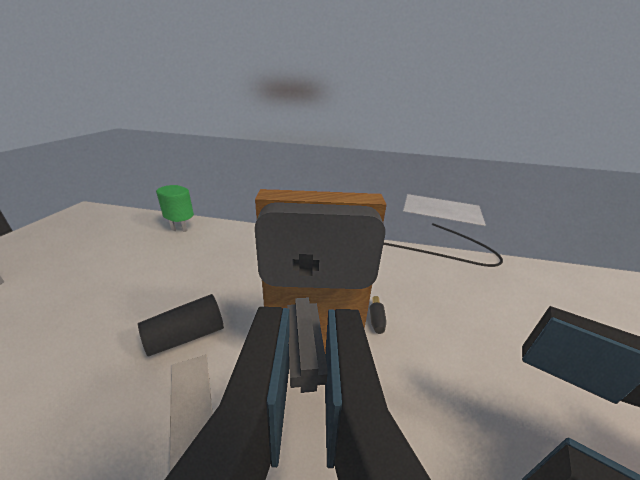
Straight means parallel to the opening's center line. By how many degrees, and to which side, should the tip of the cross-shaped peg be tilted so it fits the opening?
7° to the right

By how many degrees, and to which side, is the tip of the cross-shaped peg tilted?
7° to the left

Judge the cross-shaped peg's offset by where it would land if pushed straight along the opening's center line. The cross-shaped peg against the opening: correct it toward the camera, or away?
away

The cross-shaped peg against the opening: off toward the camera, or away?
toward the camera
